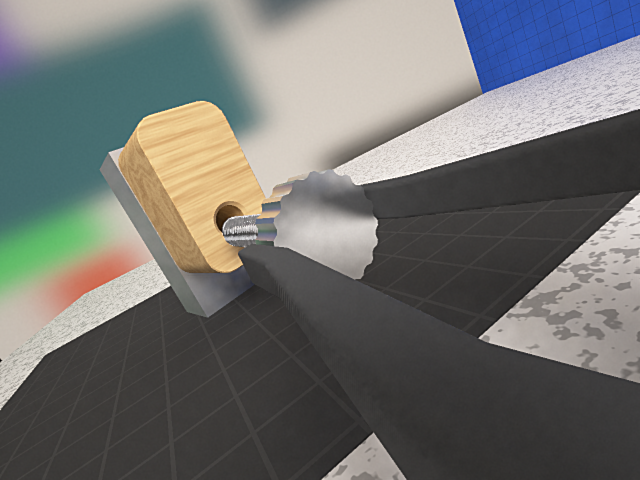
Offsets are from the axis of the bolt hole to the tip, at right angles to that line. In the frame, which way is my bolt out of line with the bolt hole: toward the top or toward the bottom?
bottom
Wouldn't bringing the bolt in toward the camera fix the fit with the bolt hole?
No
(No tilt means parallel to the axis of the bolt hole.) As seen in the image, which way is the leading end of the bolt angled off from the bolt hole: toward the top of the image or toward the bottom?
top
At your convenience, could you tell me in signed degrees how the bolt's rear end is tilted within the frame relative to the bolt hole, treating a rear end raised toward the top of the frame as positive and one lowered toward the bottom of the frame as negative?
-4°
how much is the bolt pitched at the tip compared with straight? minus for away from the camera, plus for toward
-8°
